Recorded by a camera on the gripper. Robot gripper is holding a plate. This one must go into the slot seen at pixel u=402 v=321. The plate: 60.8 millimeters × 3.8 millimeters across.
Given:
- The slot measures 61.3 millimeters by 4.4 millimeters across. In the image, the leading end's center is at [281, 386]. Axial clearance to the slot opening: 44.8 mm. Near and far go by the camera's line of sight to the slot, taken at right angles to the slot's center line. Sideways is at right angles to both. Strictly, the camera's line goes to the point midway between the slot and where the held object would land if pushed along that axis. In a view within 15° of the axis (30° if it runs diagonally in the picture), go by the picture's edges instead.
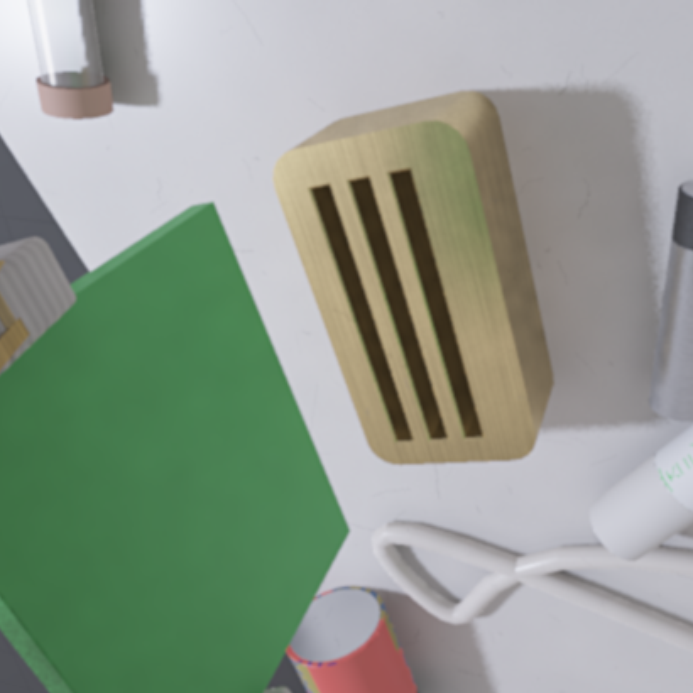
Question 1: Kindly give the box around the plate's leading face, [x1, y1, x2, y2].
[192, 200, 351, 530]
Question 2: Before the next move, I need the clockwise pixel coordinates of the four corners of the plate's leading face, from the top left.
[192, 204], [214, 200], [351, 530], [332, 530]
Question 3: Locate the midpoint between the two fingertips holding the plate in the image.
[158, 532]
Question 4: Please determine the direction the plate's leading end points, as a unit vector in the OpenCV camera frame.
[0.27, -0.55, 0.79]
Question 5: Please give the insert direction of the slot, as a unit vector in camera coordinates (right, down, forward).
[0.28, -0.54, 0.79]
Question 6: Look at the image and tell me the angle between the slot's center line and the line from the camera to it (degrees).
34°
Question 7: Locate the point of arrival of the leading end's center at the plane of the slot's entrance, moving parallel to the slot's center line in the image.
[377, 272]
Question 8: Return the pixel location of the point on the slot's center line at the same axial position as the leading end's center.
[316, 445]
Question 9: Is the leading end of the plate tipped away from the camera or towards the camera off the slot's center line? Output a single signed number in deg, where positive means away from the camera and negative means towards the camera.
-1
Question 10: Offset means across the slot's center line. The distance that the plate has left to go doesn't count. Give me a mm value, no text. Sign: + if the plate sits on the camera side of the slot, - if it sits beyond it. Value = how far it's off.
5.8
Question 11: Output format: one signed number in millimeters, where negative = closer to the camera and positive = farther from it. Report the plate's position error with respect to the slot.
-5.8
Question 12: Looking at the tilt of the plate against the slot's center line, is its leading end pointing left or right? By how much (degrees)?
0°
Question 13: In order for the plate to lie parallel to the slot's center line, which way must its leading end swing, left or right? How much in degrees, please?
0°
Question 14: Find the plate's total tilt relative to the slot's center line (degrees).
1°
